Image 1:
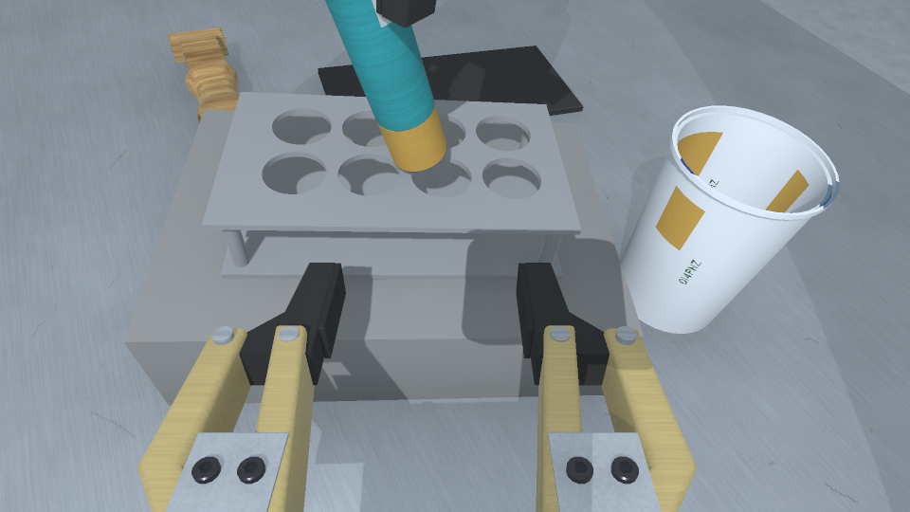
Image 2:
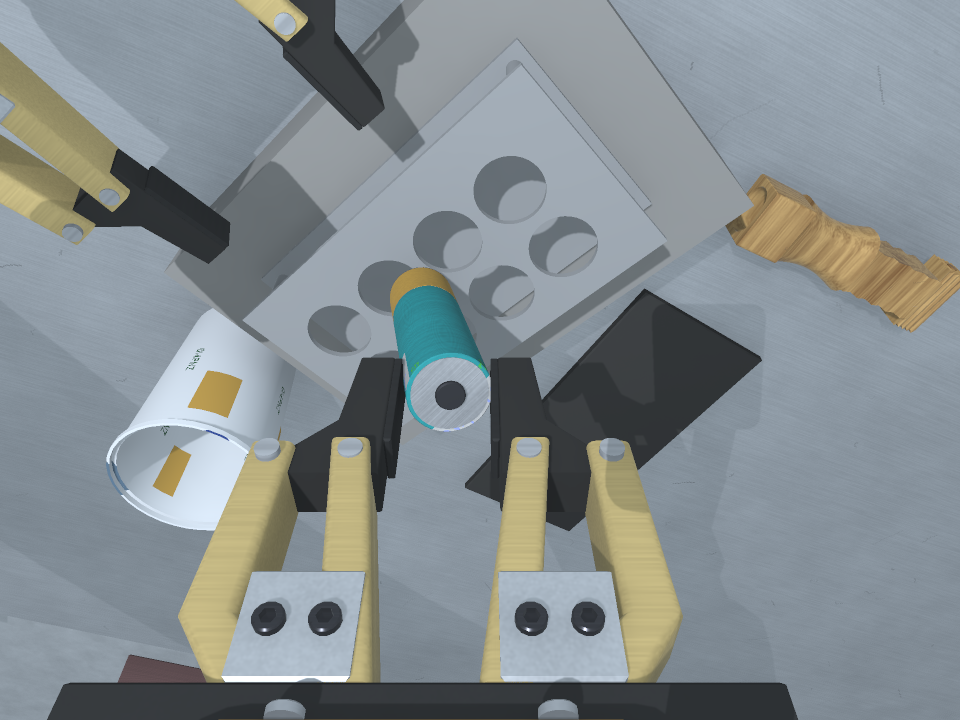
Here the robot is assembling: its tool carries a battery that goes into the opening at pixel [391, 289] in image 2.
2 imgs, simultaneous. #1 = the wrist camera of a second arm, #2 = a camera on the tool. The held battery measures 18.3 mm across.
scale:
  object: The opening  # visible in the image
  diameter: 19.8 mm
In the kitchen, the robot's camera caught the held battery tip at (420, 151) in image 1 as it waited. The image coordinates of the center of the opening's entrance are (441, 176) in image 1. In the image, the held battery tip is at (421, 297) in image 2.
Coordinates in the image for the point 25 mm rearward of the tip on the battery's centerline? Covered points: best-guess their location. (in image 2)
(430, 327)
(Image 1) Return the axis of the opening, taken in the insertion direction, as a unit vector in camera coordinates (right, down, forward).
[-0.10, 0.62, 0.78]
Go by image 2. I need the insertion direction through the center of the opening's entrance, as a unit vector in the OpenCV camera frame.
[0.00, -0.62, 0.78]
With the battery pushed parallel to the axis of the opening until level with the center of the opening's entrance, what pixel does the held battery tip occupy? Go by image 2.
(422, 288)
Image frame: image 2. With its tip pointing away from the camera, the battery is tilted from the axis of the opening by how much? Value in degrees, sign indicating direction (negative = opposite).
17
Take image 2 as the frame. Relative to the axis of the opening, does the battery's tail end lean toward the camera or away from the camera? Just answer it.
Toward
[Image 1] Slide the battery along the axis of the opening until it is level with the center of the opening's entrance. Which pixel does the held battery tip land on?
(419, 163)
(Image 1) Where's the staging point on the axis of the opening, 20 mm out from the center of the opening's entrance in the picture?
(446, 125)
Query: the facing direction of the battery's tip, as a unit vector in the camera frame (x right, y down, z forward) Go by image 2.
[-0.17, -0.39, 0.90]
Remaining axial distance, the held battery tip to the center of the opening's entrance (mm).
5 mm
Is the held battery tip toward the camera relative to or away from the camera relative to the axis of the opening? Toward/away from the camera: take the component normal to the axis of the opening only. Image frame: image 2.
Toward
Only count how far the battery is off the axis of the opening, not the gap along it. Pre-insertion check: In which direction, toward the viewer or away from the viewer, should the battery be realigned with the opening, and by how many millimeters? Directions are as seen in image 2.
Away from the viewer, 2 mm
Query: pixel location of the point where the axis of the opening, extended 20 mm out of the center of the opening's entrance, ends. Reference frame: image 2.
(383, 328)
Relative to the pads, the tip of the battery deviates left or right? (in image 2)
Left
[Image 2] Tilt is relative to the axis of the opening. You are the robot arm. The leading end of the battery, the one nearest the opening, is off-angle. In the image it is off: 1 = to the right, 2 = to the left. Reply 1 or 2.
2
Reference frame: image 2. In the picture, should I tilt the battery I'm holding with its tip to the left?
No
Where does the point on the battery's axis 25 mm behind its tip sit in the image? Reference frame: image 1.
(398, 91)
